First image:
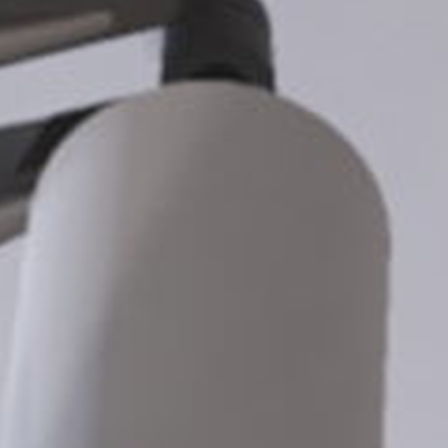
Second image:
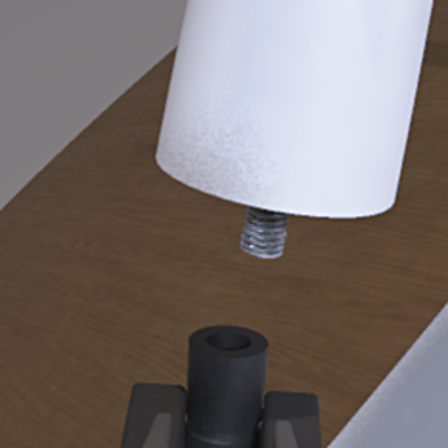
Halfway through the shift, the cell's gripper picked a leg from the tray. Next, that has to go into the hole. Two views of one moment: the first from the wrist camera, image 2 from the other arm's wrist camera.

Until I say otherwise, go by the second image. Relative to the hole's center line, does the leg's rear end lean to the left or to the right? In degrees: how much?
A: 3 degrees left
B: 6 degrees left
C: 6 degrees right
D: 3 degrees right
C
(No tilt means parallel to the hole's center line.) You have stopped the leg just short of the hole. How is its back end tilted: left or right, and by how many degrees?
Right, 6°
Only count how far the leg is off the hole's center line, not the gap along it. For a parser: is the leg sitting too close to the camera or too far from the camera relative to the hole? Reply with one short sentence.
It is too close to the camera.
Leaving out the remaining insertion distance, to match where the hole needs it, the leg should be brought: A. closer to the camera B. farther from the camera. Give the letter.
B
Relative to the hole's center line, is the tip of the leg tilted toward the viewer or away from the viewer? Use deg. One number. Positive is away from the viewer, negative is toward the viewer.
4
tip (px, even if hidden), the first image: (214, 184)
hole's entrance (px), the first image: (217, 94)
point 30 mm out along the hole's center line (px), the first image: (217, 208)
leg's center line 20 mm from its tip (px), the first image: (205, 296)
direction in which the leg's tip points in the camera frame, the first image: [0.05, -0.69, 0.72]
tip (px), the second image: (261, 249)
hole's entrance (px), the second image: (228, 341)
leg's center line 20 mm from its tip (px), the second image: (288, 108)
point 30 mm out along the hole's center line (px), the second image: (242, 134)
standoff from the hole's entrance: 15 mm
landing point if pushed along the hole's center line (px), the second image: (253, 346)
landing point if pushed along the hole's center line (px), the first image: (214, 131)
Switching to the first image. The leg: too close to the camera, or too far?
Too far
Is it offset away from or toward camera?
Away
